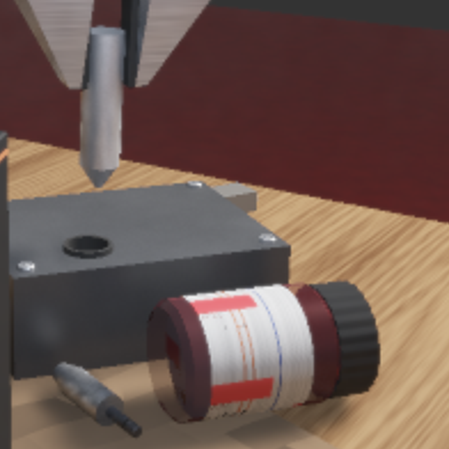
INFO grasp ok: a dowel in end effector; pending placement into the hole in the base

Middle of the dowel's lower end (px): [98, 186]
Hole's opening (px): [88, 243]
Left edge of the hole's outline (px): [67, 243]
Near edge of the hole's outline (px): [87, 251]
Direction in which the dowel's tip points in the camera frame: [-0.03, 0.96, 0.27]
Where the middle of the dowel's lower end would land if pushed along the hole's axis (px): [97, 240]

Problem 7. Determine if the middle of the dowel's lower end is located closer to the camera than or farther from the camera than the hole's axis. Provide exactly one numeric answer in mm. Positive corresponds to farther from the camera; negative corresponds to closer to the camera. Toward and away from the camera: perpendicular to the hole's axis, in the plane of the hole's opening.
2.7
